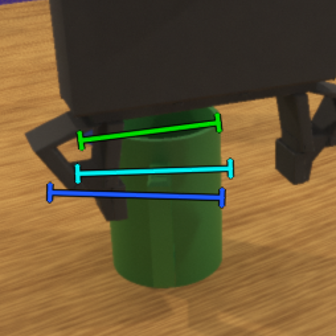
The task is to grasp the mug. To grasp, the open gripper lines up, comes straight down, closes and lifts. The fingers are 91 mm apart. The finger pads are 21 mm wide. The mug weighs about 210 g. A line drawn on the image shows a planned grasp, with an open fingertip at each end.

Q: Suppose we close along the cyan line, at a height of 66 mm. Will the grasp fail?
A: No
